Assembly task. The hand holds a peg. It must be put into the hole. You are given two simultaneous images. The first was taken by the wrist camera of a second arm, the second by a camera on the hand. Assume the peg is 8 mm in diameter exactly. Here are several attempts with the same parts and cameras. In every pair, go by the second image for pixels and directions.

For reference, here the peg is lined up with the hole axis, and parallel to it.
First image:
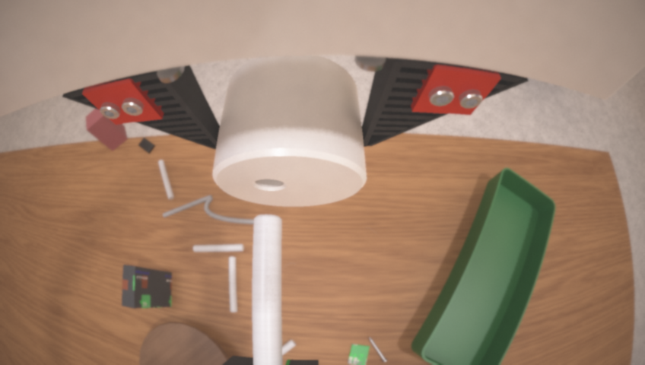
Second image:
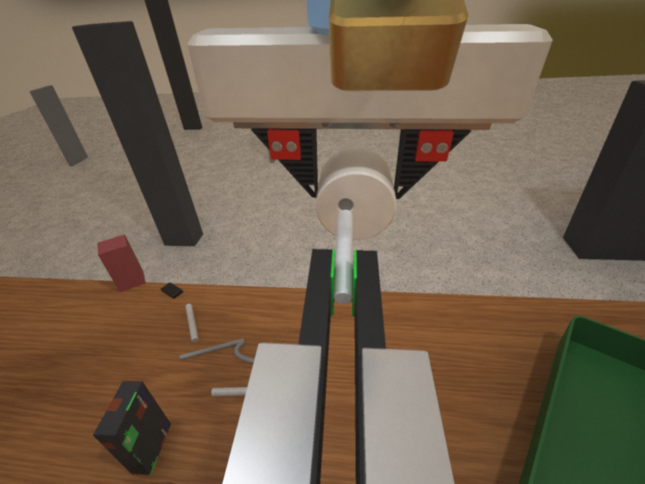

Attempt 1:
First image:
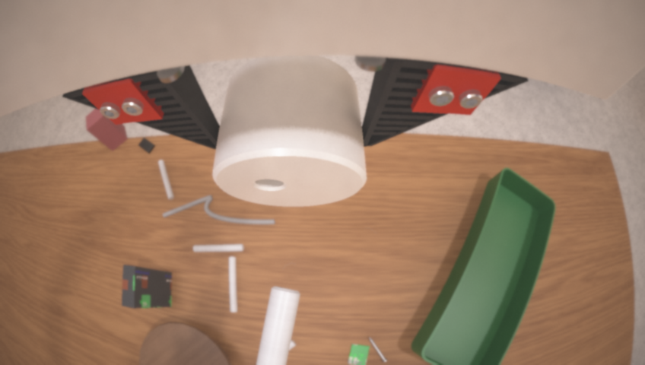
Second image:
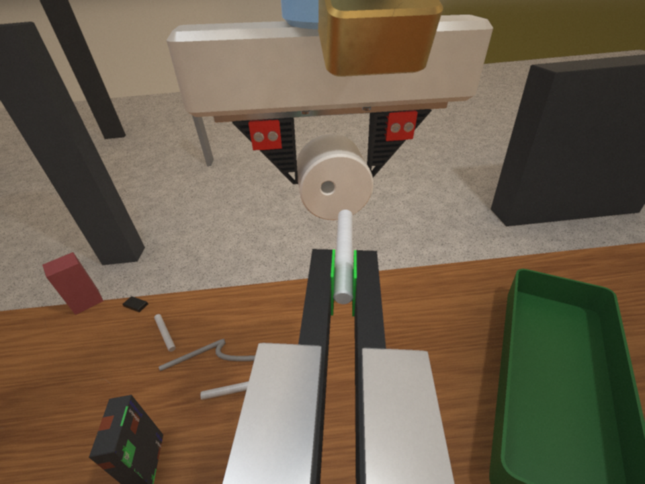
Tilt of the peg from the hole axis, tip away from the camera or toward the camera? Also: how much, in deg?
4° away

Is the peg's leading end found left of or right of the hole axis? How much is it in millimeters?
5 mm right
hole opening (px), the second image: (327, 188)
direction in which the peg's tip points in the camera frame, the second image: [0.07, -0.61, 0.79]
